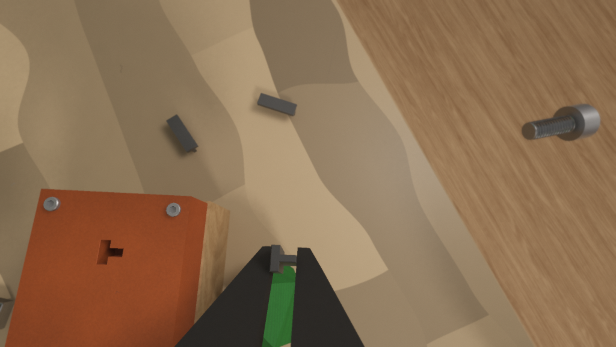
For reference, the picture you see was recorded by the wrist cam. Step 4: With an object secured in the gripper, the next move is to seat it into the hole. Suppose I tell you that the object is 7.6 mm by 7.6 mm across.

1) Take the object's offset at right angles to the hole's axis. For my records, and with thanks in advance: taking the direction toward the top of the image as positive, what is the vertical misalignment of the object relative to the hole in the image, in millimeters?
-16 mm
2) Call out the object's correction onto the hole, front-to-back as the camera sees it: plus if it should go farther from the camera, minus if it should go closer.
+61 mm
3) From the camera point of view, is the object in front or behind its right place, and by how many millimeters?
In front, 61 mm
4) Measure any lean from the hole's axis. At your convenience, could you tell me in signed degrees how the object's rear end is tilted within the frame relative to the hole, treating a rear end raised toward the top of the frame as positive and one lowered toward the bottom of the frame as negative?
+7.5°
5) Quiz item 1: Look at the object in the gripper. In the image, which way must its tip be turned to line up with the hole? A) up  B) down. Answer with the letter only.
A
